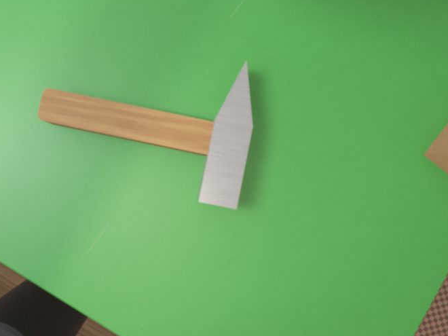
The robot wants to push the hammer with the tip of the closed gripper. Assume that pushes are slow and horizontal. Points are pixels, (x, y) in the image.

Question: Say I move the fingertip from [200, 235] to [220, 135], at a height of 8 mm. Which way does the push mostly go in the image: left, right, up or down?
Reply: up

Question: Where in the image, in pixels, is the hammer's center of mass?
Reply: [219, 145]

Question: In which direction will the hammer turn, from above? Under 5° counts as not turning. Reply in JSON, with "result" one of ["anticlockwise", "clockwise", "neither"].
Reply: {"result": "neither"}
